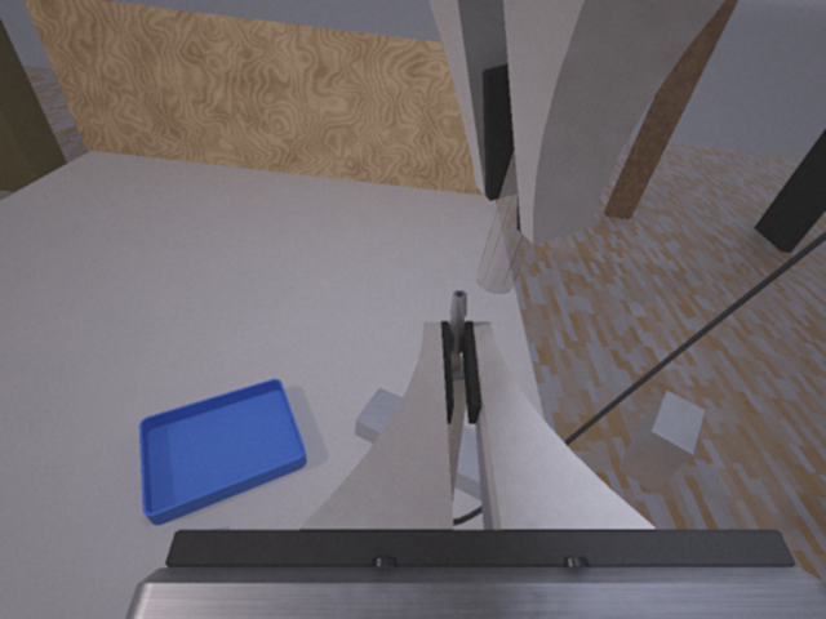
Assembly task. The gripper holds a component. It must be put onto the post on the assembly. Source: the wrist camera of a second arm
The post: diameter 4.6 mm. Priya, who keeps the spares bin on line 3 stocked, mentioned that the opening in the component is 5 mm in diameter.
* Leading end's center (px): (494, 280)
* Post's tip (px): (460, 294)
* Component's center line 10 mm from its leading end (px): (505, 251)
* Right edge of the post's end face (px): (467, 295)
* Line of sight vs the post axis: 52°
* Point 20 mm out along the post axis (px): (466, 223)
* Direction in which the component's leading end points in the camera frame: [-0.10, 0.63, 0.77]
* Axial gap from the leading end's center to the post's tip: 2.9 mm
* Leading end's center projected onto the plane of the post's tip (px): (493, 289)

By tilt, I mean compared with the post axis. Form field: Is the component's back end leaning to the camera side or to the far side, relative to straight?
The back end leans 9° to the camera side.

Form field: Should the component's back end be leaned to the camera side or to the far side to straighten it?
The back end should be leaned 9° to the far side.

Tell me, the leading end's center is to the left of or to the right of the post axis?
Right

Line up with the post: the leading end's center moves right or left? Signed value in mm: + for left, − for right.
8.2

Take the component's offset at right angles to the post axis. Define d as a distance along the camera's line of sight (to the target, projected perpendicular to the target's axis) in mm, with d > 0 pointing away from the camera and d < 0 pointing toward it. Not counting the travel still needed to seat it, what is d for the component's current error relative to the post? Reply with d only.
3.6

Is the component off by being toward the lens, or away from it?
Away from the lens, 3.6 mm.

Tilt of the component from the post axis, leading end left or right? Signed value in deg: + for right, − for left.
-7
